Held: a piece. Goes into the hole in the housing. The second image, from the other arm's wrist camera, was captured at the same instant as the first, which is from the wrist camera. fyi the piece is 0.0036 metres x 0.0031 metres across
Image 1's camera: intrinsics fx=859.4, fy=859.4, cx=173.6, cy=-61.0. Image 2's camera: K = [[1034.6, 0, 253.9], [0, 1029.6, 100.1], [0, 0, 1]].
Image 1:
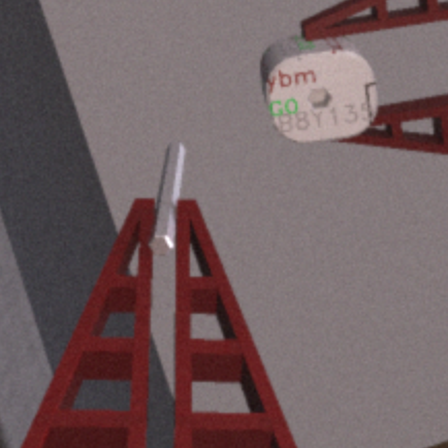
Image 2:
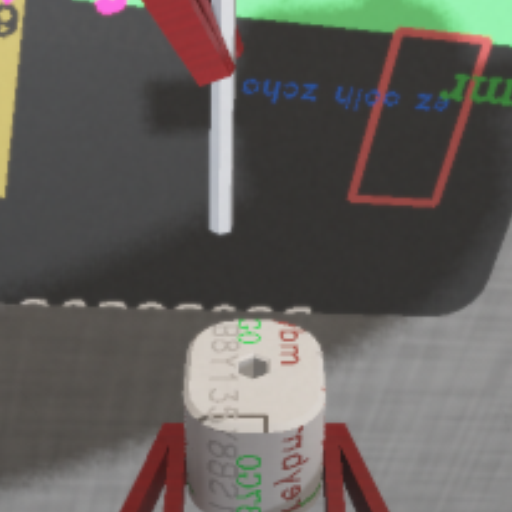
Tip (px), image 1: (175, 149)
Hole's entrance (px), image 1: (319, 99)
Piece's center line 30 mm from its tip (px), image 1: (165, 216)
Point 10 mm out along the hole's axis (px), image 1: (327, 117)
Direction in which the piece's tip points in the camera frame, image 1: [0.06, -0.12, 0.99]
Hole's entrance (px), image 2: (253, 365)
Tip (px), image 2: (220, 228)
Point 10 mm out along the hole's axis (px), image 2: (252, 303)
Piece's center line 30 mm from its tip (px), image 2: (223, 47)
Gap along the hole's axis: 2.2 mm
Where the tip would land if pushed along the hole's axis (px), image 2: (221, 240)
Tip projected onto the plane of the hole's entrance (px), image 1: (176, 144)
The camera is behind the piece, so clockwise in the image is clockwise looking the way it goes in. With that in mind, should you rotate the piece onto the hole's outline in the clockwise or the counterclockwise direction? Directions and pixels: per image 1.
Rotate it in the counterclockwise direction.
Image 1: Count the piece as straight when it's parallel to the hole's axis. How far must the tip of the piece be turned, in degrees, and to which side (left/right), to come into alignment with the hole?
2 degrees, left
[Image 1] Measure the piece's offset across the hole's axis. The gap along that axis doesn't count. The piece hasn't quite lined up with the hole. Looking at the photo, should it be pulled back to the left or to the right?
It should be pulled back to the right.
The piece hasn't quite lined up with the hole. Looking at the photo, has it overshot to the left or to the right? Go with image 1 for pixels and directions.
It has overshot to the left.
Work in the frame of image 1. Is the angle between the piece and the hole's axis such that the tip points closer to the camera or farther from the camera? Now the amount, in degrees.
Farther, 1 degree
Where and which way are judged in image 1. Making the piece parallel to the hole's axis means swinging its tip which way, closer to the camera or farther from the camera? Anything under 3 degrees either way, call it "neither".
neither
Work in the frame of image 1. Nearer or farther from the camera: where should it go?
nearer
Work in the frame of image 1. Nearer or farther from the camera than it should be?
farther
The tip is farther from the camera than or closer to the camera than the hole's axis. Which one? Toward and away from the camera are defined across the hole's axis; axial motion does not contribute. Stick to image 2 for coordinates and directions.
Farther
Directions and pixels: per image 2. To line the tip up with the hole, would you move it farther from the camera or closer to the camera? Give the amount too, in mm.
Closer, 29.2 mm
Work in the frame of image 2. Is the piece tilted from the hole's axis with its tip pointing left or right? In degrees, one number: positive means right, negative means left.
-1
